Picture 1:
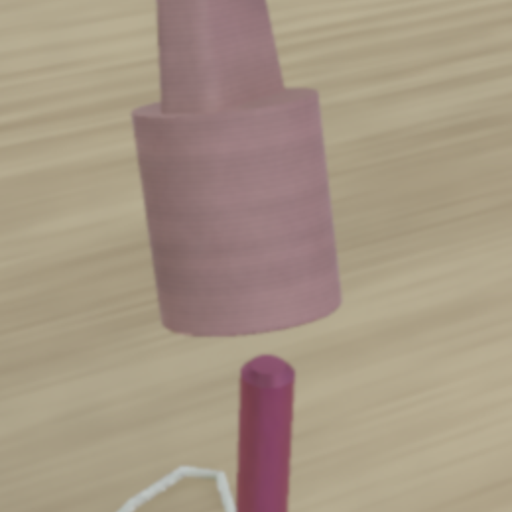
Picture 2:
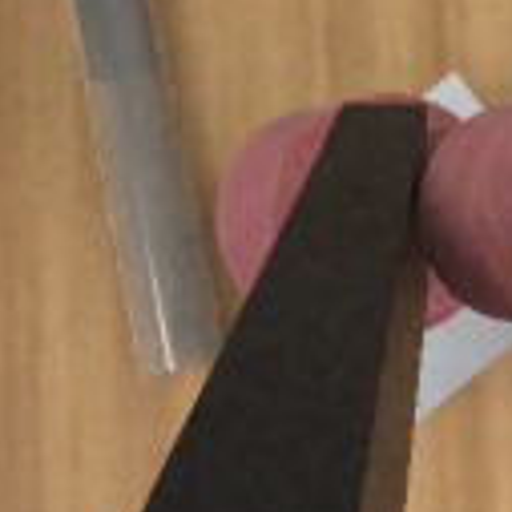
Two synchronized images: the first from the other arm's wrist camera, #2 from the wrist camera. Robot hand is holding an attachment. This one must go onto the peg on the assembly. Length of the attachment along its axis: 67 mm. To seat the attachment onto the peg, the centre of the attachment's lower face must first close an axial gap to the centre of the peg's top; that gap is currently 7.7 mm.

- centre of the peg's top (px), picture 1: (268, 364)
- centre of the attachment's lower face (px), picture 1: (252, 313)
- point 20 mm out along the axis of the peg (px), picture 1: (275, 186)
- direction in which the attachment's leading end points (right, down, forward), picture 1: [0.10, 0.95, 0.28]
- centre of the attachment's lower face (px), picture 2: (320, 214)
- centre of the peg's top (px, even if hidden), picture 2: (350, 250)
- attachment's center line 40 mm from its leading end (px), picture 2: (481, 212)
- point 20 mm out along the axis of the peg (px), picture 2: (323, 251)
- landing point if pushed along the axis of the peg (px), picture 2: (330, 216)
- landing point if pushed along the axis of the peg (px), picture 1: (250, 380)
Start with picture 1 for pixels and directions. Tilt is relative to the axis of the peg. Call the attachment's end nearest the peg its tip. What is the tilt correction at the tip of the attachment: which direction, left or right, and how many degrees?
Left, 9°
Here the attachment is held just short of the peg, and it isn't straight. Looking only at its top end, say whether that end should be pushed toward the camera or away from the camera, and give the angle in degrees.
Toward the camera, 19°
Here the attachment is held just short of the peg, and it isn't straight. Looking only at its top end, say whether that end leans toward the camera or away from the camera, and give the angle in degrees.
Away from the camera, 19°
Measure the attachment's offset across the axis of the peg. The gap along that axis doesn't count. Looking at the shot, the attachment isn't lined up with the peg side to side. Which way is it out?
Left
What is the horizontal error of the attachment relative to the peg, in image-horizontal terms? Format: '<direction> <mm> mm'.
left 2 mm
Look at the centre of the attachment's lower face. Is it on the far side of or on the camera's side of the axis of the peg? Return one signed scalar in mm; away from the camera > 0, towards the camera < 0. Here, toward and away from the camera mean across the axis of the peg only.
-3
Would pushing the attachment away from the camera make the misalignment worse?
No
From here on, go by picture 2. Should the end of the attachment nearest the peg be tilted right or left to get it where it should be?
right
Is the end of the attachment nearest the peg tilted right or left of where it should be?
left
